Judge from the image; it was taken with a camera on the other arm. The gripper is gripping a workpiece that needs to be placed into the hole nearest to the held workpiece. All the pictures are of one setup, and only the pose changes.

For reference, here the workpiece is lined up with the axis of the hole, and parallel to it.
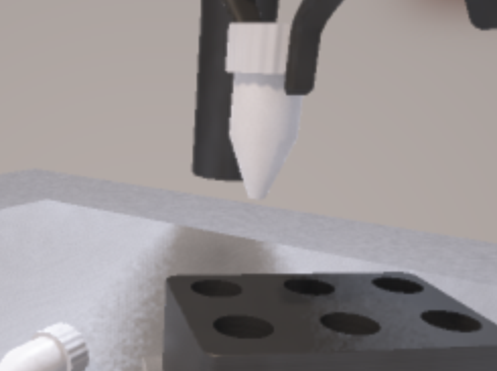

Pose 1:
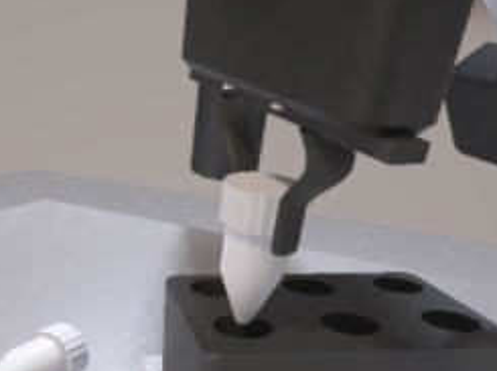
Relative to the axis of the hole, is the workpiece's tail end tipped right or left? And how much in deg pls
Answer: 3.3° right

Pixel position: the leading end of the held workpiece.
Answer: [242, 320]

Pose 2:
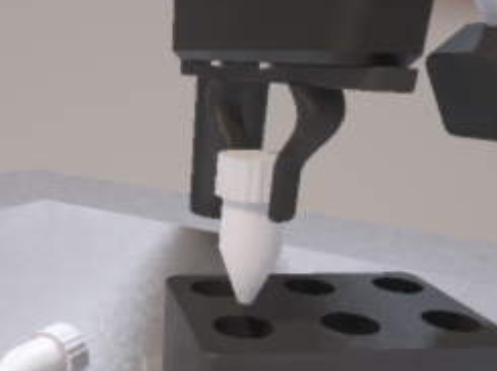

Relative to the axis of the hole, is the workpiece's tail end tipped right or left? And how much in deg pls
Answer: 0.2° left

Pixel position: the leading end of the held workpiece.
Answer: [245, 301]

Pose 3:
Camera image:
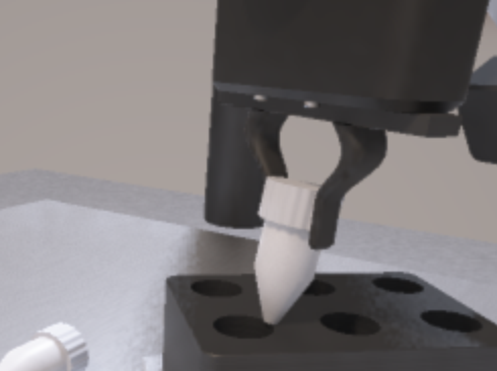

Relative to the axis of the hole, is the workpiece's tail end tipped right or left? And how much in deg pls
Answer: 7.0° right

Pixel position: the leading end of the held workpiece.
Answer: [270, 321]

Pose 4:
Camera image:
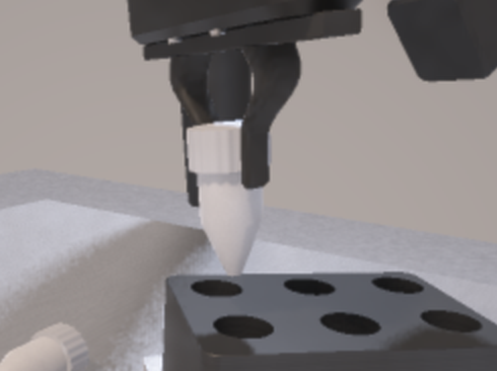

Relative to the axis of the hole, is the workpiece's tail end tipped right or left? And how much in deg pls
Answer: 7.6° left

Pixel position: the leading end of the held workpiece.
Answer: [234, 273]

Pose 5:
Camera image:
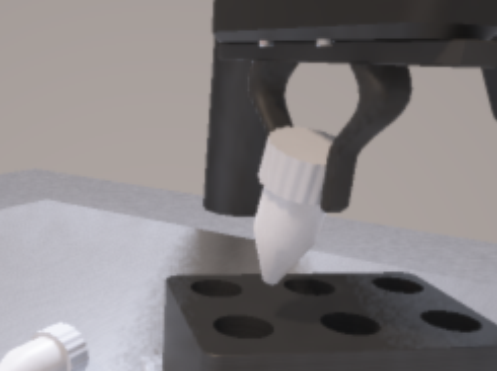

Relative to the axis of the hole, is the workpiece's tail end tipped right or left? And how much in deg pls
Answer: 8.5° right

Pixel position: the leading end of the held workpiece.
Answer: [270, 279]

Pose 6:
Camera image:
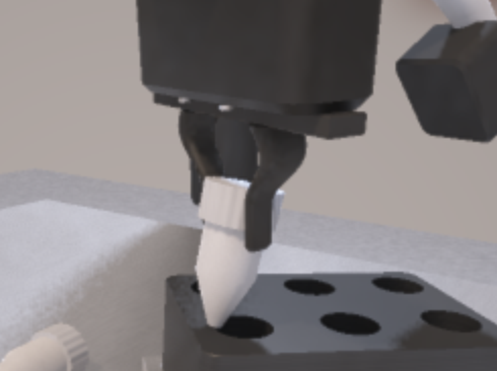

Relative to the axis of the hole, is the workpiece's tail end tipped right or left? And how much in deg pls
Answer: 7.1° right

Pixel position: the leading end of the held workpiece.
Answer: [214, 324]

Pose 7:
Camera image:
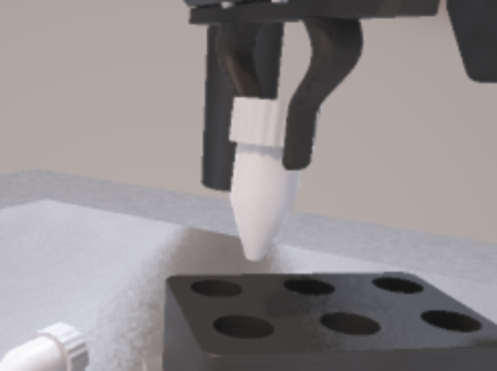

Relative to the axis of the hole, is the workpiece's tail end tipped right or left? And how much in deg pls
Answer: 2.5° right

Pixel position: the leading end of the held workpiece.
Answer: [253, 258]
